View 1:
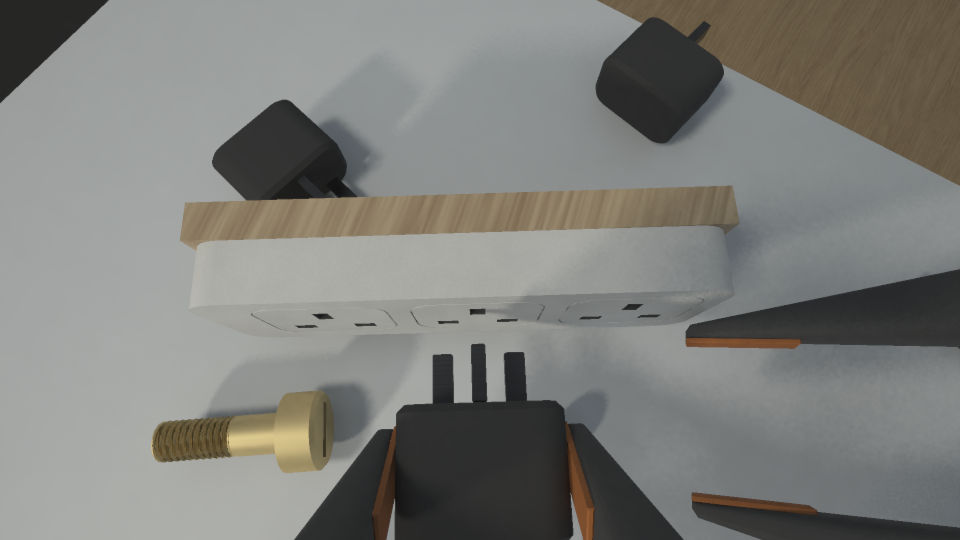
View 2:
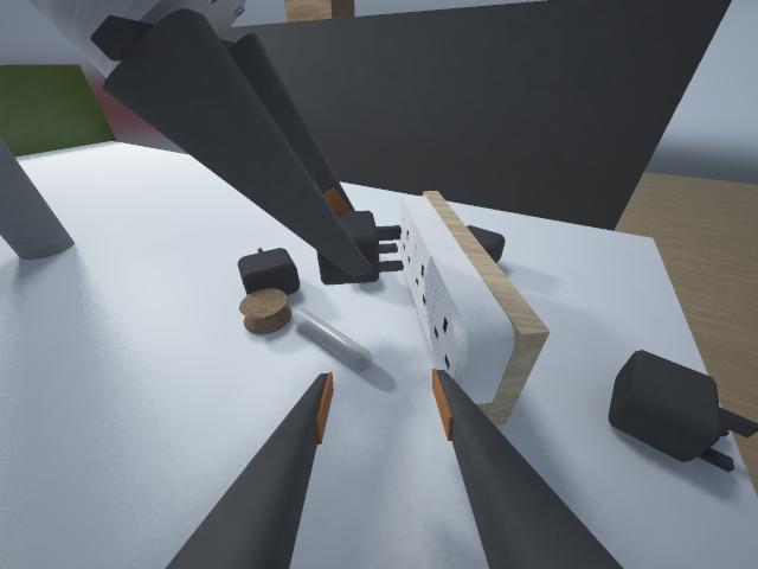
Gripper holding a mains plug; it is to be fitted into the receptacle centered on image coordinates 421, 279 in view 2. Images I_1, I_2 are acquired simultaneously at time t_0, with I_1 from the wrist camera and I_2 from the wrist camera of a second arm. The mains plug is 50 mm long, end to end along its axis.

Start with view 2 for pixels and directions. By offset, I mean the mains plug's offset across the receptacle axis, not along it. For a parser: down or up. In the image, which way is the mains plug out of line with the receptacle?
up
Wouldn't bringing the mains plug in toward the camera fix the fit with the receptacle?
No
